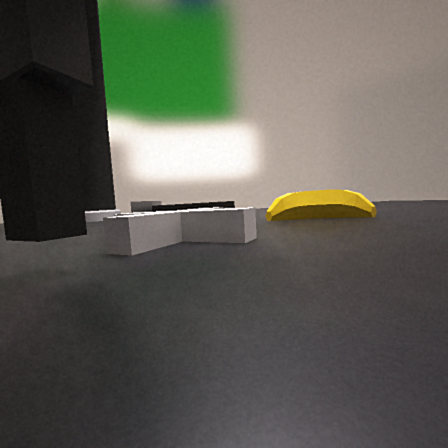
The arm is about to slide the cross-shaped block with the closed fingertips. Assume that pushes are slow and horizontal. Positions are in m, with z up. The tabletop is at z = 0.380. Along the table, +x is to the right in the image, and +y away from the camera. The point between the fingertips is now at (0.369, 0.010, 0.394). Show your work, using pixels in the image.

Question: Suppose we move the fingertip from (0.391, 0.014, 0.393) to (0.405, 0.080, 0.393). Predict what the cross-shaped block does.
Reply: Center of mass: (178, 225)
Path: (109, 234) to (176, 220)
The line of the push goes through the center of mass.
The fingertip meets that side 60° from head-on, so it slides along it, and the force ends up left of the center of mass.
That turns it clockwise.
Answer: It slides, and turns clockwise by about 10° (seen from above).
